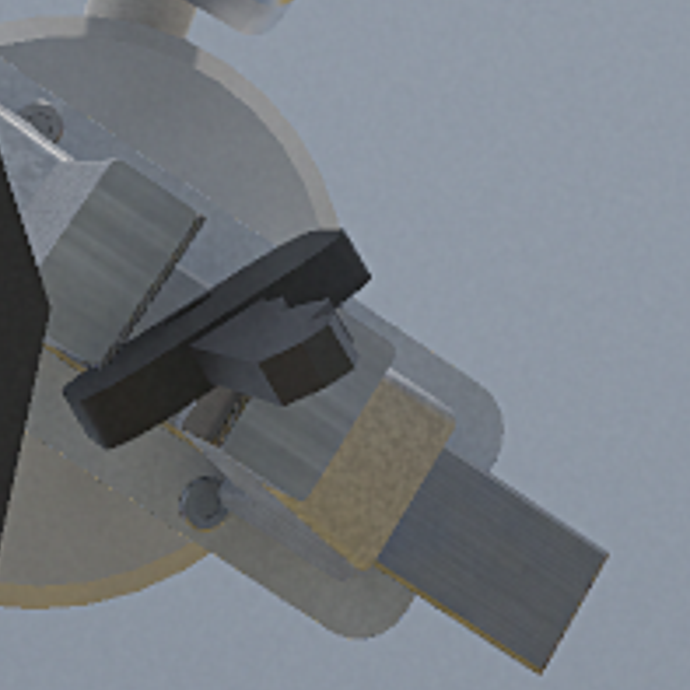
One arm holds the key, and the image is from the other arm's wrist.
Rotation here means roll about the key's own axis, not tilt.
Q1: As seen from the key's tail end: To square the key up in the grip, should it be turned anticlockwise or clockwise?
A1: Clockwise

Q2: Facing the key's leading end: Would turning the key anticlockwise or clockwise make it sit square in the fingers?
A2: Anticlockwise

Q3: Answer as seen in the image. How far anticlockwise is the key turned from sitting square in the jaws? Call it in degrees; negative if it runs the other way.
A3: -25
